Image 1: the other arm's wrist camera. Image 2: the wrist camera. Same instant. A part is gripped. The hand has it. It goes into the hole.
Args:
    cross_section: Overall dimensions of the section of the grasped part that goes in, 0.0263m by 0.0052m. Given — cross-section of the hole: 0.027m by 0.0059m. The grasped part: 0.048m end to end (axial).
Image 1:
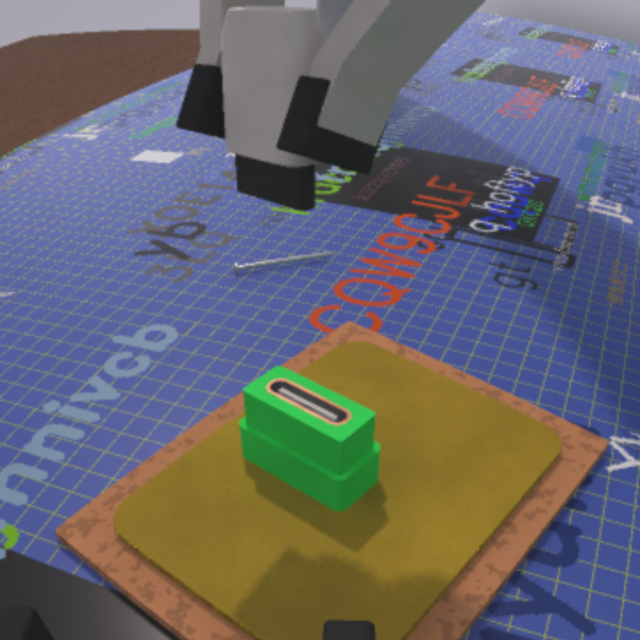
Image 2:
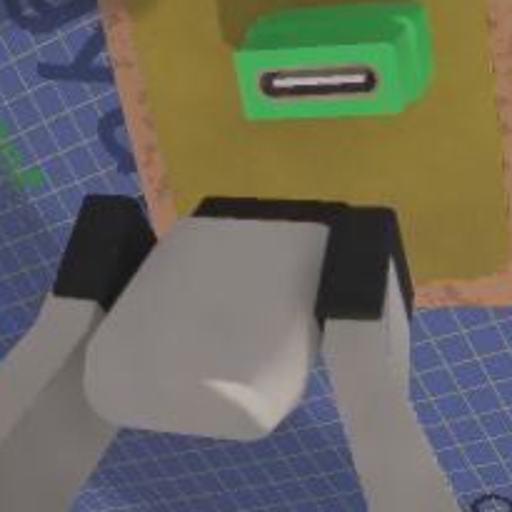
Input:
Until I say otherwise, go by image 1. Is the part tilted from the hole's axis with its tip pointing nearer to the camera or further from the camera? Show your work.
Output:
Tip at (274, 198)
30 mm back along its center line: (271, 81)
If it were straight, that would be at (275, 82)
The difference has a component of 1.3 px further from the camera
At about 0.94 px/mm, that's 1.3 / 0.94 = 1.4 mm
Its rear end leans asin(1.4 / 30) = 3° that way, so its tip points nearer to the camera
Answer: nearer

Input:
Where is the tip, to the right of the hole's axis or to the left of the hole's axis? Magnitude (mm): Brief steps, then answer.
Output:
Tip at (274, 198), hole at (307, 400)
Gap along the axis ≈ 58.4 mm
Pushed straight in, it lands at (279, 385)
Its miss has a component of 27.8 px to the left
Scale that way ≈ 3.47 px/mm
Offset = 27.8 / 3.47 = 8.0 mm
Answer: 8.0 mm left

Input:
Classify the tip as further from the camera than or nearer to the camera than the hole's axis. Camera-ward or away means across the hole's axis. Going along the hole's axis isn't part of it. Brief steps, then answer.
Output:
Image 1: tip at (274, 198), hole at (307, 400)
Image 2: tip at (276, 212), hole at (316, 82)
Let g be the gap along the axis, d the offset away from image 1's camera, and s the offset to the right in image 1
s ≈ -8.0 mm
In image 1 it looks 50.7 mm out along the axis: 0.79 g + 0.62 d + 0.02 s = 50.7
In image 2 it looks 8.0 mm across the axis (right is positive): 1.0 d - 0.02 s = 8.0
Solving: g = 58.2 mm, d = 7.8 mm
Answer: further

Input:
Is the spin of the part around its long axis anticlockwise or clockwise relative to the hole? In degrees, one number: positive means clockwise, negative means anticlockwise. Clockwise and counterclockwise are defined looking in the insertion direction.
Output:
+5
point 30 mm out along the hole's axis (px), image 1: (307, 310)
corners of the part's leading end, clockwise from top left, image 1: (233, 191), (249, 185), (319, 207), (303, 212)
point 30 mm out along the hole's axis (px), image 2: (270, 139)
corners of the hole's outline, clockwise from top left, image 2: (258, 72), (373, 66), (377, 91), (262, 97)
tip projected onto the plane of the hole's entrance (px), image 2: (365, 81)

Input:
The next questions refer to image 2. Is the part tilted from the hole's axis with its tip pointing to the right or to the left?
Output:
left
